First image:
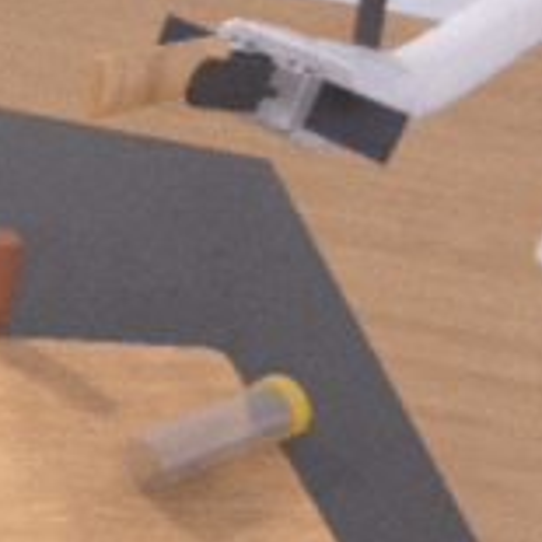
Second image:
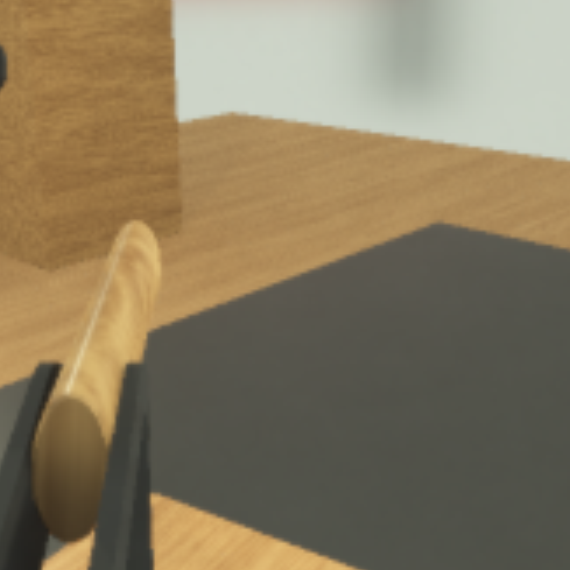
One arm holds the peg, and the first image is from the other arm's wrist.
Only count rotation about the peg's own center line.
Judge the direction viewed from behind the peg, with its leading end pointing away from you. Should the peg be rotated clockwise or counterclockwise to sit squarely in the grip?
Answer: counterclockwise
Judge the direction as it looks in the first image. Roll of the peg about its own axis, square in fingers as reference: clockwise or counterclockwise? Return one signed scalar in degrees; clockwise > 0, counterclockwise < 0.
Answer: -5
